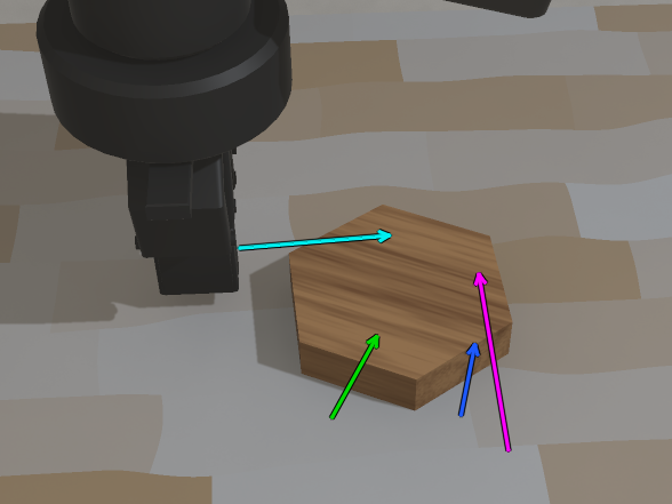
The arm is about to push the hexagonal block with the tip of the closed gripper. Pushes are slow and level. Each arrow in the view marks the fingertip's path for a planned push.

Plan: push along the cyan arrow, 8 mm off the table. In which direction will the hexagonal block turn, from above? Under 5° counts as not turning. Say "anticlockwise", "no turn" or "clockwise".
clockwise
